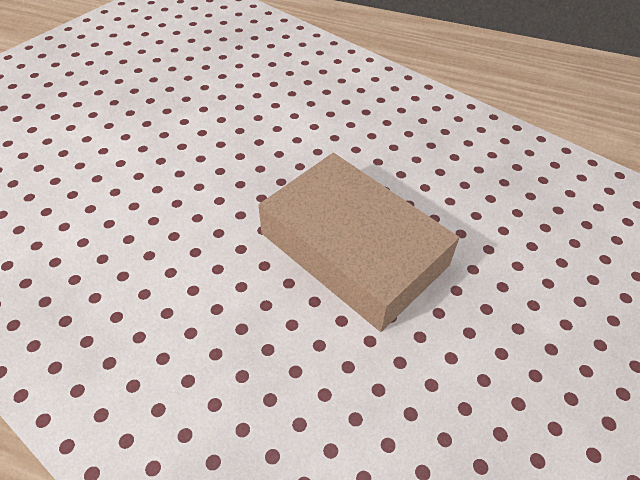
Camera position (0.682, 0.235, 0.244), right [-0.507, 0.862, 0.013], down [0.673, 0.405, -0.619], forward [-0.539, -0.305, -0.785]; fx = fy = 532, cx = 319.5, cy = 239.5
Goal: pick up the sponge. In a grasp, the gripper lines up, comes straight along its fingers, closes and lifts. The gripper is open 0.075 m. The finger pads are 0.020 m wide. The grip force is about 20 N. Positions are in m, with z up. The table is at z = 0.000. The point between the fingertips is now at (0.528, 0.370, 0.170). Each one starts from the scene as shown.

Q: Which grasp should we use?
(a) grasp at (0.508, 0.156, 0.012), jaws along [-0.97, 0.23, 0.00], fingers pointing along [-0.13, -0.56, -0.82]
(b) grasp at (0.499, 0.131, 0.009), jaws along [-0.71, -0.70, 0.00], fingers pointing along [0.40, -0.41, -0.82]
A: (a)

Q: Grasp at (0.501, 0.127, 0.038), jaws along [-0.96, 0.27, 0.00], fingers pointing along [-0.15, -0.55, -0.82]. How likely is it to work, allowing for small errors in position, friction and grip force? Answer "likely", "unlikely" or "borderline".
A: unlikely

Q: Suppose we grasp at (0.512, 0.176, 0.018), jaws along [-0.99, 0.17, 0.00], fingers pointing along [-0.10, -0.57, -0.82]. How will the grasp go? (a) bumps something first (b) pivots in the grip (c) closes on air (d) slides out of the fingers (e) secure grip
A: e

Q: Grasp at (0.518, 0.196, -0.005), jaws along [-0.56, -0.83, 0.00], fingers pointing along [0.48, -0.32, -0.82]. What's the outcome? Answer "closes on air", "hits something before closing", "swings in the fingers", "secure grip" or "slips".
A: hits something before closing

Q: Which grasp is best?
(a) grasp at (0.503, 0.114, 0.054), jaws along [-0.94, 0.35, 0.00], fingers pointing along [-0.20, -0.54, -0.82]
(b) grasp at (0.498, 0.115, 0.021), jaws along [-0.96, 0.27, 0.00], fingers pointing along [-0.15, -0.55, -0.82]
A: (b)

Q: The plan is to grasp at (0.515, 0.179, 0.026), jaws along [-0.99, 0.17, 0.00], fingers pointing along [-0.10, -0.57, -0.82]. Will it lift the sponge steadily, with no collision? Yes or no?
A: Yes

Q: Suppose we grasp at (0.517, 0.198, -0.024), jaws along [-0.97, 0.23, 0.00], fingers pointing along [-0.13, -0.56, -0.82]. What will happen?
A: A finger hits the table on the way in.
